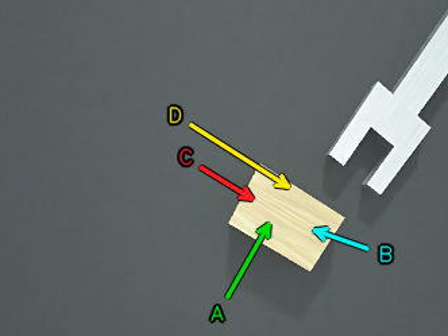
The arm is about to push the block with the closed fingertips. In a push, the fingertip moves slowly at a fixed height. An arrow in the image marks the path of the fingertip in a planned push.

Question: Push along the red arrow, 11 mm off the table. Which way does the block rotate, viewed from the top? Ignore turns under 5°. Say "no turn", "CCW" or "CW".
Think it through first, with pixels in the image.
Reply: The push goes from [201, 167] to [251, 198].
In the image, it goes mostly right.
The center of mass is at [284, 219].
The push's line passes through the center of mass.
Pushing right, through the center of mass, slides it with almost no turn.
Answer: no turn
